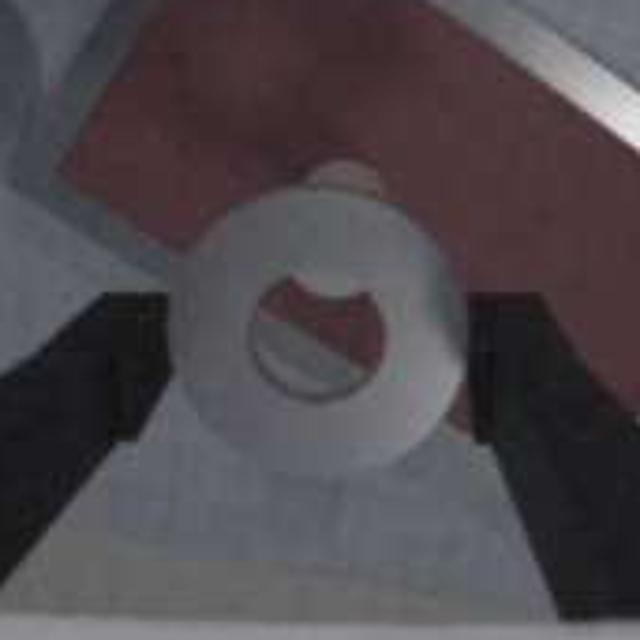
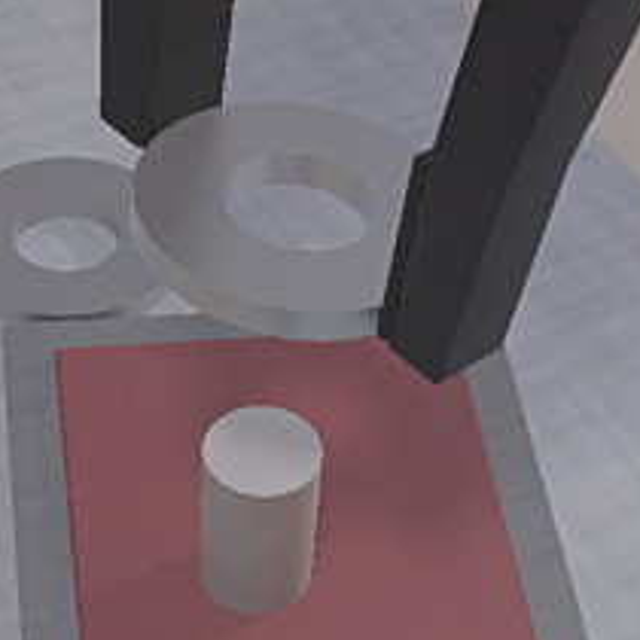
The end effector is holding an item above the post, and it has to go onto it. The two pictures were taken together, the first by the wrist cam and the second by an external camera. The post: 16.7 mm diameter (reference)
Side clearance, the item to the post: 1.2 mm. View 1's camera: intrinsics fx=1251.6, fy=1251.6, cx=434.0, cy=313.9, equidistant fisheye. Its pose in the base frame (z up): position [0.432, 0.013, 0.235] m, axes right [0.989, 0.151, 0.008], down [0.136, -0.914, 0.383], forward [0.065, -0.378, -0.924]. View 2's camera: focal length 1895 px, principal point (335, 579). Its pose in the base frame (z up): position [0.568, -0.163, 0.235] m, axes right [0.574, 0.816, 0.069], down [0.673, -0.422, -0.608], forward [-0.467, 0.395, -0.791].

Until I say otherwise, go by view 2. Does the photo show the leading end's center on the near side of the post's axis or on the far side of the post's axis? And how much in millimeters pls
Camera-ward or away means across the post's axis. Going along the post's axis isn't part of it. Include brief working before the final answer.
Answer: View 2: leading end at (295, 231), post at (262, 450)
View 1: leading end at (319, 327), post at (334, 251)
Let g be the gap along the axis, d the offset away from view 2's camera, and s the offset to the right in view 2
s ≈ 2.4 mm
In view 2 it looks 27.2 mm out along the axis: 0.66 g + 0.75 d - 0.01 s = 27.2
In view 1 it looks 10.7 mm out along the axis: 0.34 g - 0.51 d - 0.79 s = 10.7
Solving: g = 39.4 mm, d = 1.6 mm
=> Far side, 1.6 mm
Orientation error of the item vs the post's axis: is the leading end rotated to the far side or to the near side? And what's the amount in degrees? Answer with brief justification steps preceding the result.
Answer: Leading end at (295, 231)
10 mm back along its center line: (306, 165)
If it were straight, that would be at (299, 168)
The difference has a component of 4.1 px to the far side
At about 5.52 px/mm, that's 4.1 / 5.52 = 0.7 mm
Its back end leans asin(0.7 / 10) = 4° that way, so its leading end points to the near side
=> Near side, 4°
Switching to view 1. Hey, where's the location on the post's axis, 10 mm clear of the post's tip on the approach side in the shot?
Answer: (330, 272)
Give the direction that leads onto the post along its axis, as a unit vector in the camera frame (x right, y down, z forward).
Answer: [-0.01, -0.38, 0.92]
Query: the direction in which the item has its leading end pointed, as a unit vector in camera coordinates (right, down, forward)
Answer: [-0.01, -0.28, 0.96]
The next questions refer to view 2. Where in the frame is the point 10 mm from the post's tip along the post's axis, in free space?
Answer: (265, 401)
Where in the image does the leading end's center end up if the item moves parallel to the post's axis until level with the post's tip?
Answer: (280, 442)
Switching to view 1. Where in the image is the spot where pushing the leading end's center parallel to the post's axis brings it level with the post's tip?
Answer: (337, 235)
